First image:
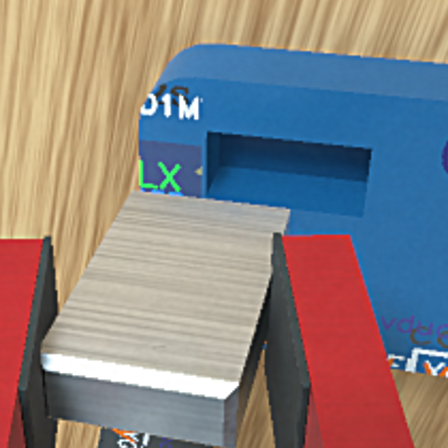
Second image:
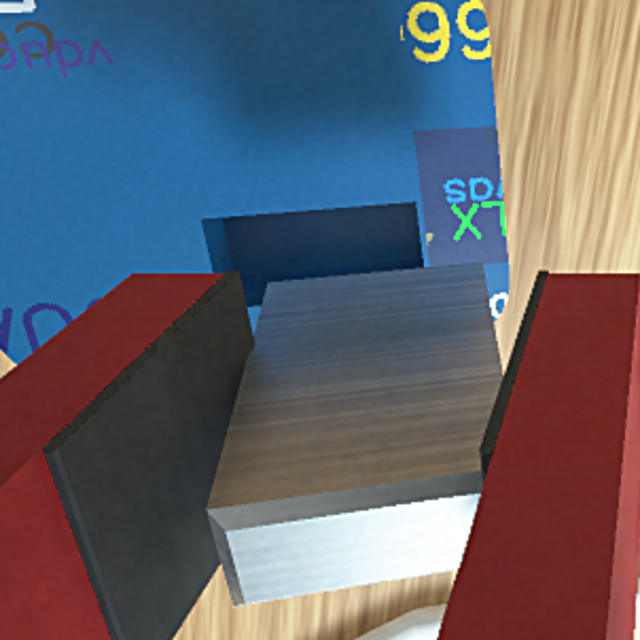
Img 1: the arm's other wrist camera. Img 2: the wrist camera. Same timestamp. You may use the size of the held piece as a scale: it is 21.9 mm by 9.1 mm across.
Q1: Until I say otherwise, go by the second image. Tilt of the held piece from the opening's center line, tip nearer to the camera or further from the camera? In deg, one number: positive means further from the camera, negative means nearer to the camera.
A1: -2.5
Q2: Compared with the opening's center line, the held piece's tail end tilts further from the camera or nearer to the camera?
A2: further
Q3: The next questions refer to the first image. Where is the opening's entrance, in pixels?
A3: (285, 174)
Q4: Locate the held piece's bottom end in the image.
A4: (211, 224)
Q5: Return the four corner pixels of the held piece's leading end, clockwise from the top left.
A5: (142, 194), (282, 211), (279, 254), (143, 236)
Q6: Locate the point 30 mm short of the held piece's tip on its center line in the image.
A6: (156, 352)
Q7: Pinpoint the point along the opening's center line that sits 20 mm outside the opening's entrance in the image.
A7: (263, 247)
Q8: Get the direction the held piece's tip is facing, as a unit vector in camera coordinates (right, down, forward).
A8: [0.24, -0.56, 0.79]
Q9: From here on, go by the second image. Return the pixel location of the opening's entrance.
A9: (318, 255)
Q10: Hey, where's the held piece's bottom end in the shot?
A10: (383, 305)
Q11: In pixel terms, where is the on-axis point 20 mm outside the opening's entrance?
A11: (303, 324)
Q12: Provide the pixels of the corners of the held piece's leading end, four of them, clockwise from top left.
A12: (283, 287), (471, 268), (477, 322), (295, 342)
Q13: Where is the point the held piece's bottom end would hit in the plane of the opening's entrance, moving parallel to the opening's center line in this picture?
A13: (386, 251)
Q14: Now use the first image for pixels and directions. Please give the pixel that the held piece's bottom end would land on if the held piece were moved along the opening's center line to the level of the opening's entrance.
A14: (233, 167)
